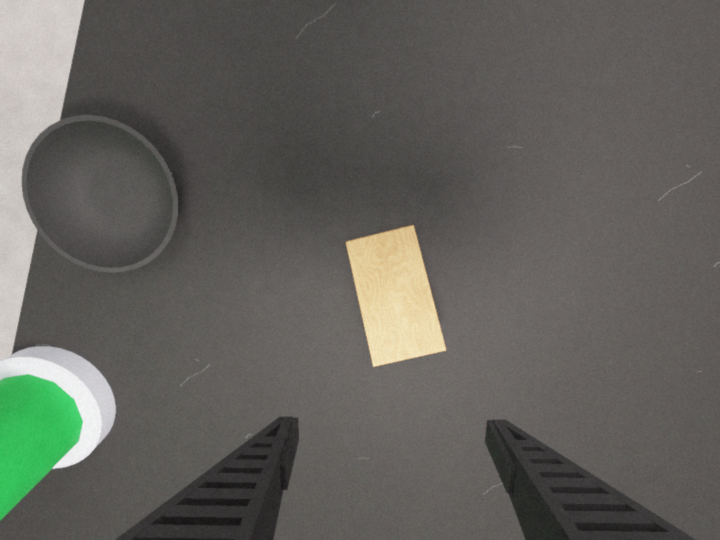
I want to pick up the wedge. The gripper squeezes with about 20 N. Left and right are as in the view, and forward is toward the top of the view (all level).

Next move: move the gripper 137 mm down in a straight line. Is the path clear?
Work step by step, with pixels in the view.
Path of the gripper's tip: (392, 429) to (377, 293)
Height above the table: 156 mm to 19 mm
After 130 mm, a finger hits the wedge at (434, 304).
Answer: No
